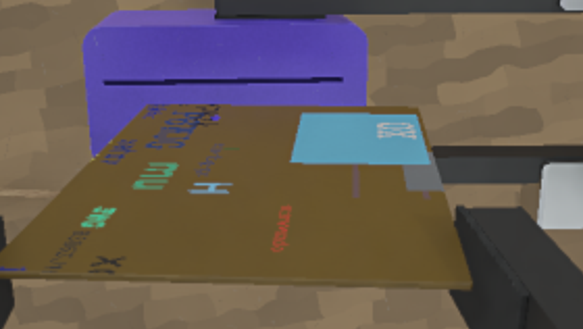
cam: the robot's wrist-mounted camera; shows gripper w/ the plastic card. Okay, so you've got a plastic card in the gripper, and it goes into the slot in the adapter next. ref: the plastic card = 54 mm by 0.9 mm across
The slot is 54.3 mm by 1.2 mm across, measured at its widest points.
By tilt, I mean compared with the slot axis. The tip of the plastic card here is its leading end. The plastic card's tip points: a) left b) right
b

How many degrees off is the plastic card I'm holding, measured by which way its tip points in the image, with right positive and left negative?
8°

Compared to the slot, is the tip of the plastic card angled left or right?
Right.

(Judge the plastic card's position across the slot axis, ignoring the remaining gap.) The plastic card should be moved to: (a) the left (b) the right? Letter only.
a

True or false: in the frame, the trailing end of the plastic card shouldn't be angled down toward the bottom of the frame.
True

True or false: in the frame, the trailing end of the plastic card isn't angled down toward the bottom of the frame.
False
